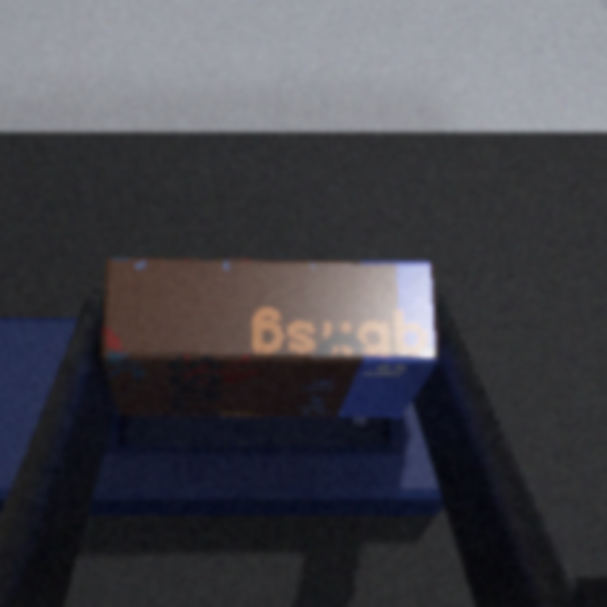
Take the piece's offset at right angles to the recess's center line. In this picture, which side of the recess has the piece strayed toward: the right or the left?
It has strayed toward the right.

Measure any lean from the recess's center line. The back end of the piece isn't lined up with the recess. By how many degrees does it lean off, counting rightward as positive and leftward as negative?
+2°

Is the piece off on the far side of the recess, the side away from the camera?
Yes
